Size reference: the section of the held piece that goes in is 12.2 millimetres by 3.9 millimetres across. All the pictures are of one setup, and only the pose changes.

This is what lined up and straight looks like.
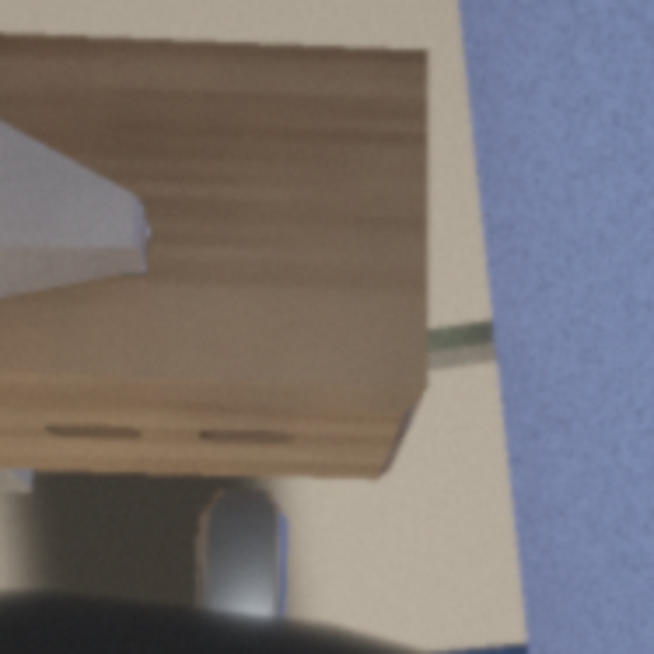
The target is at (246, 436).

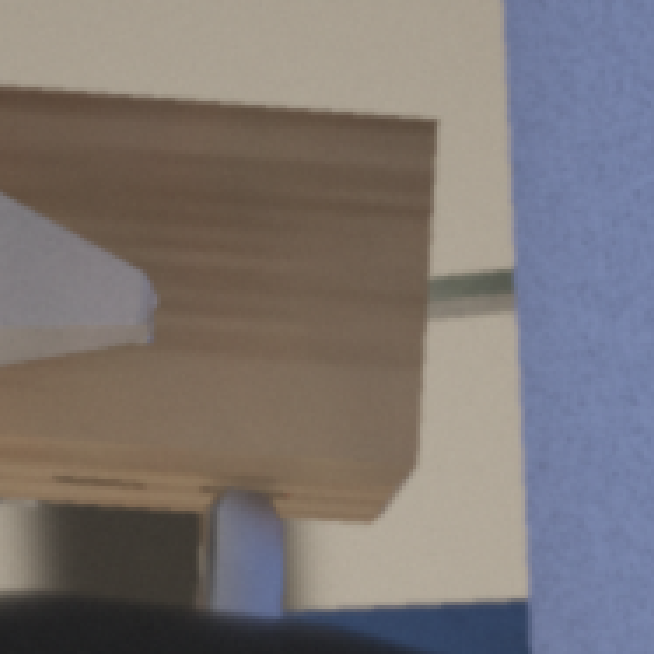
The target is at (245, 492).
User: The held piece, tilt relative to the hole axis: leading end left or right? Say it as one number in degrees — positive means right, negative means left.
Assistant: -2.1
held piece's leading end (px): (244, 491)

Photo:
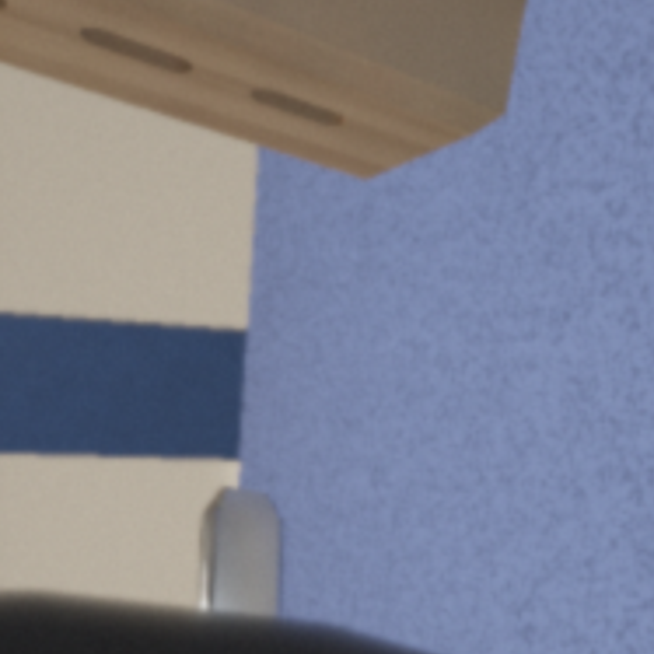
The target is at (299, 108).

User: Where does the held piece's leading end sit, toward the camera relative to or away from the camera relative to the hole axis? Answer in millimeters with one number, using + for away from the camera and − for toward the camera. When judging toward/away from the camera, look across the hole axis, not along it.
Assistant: -4.1

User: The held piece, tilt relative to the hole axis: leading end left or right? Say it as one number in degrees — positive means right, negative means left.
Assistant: -5.6
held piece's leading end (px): (244, 491)

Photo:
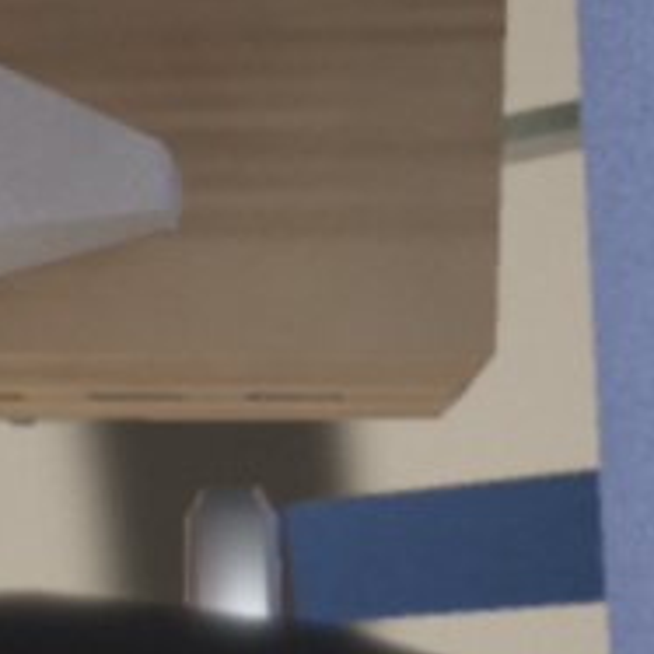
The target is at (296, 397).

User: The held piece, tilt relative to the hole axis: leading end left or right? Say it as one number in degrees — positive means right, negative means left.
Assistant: -1.7
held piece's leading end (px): (230, 487)

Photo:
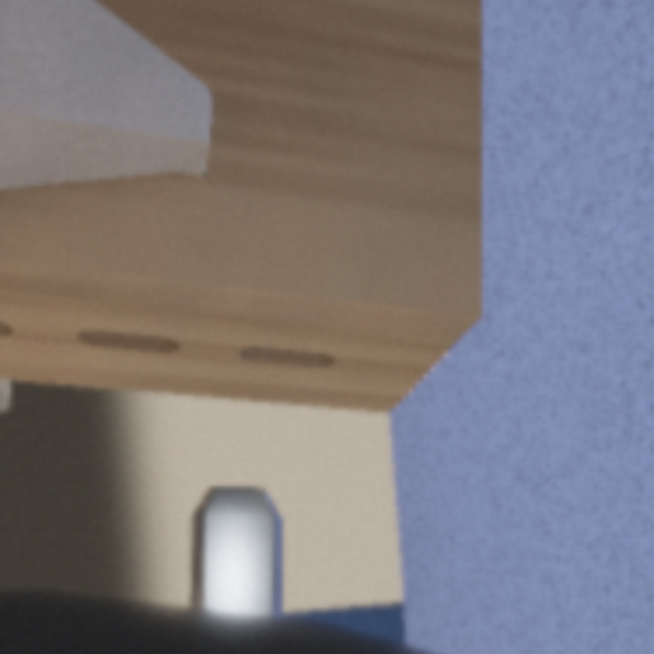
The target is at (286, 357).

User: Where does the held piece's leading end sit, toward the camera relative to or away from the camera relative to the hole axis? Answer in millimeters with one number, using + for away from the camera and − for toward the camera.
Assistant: -2.6

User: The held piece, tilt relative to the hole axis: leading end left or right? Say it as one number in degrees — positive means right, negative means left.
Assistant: -1.0
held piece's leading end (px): (237, 487)

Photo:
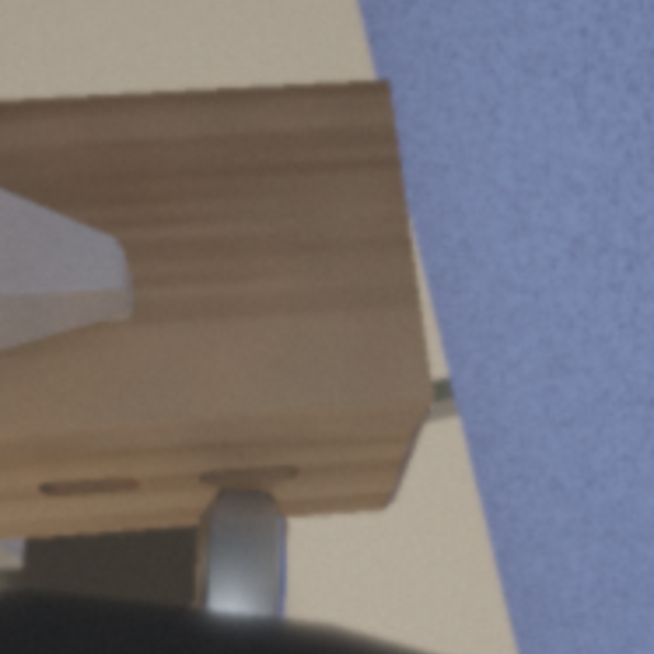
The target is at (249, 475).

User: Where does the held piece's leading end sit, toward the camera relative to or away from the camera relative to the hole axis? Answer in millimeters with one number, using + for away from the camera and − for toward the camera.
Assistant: 3.6

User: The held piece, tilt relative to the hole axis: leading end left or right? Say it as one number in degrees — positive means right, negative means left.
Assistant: 6.2
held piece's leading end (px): (244, 491)

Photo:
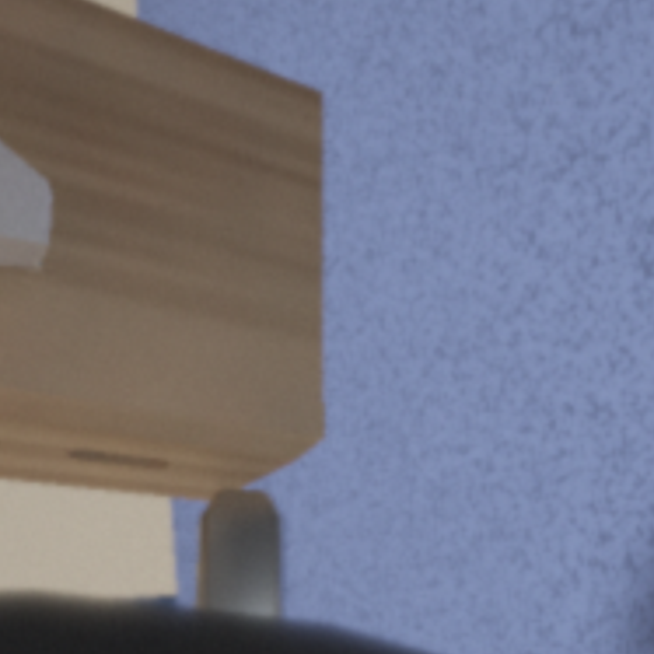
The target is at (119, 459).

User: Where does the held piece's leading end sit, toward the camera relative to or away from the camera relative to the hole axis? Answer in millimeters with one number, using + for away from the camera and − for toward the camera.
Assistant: 5.5

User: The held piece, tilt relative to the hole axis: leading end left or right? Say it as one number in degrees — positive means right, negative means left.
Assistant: 2.0
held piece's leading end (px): (244, 491)

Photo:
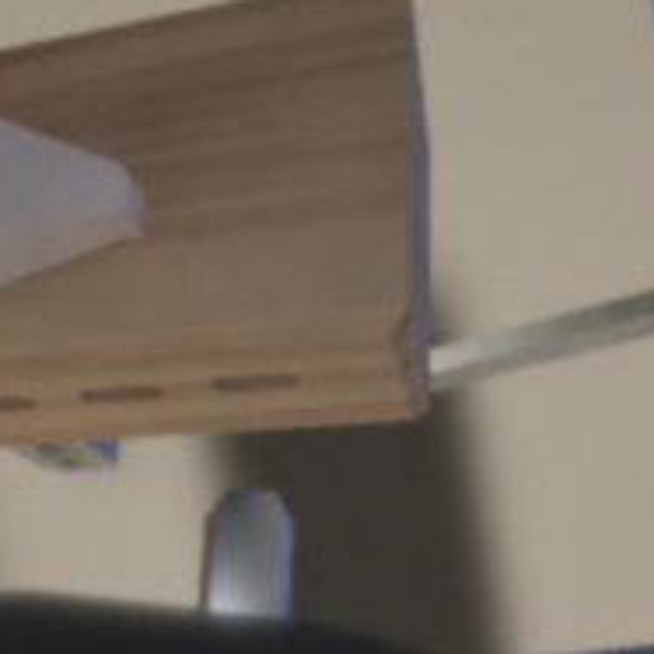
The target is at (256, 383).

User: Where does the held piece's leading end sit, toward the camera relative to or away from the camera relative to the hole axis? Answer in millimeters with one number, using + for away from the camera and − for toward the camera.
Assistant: -1.7

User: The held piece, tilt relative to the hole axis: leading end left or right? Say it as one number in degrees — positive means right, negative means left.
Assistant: 1.3
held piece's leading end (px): (249, 492)
